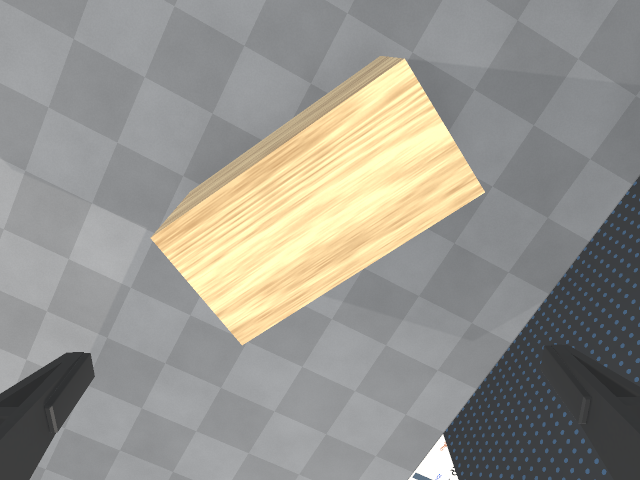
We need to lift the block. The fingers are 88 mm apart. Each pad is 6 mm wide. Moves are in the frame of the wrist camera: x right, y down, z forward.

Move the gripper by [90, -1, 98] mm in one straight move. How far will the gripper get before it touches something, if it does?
All the way
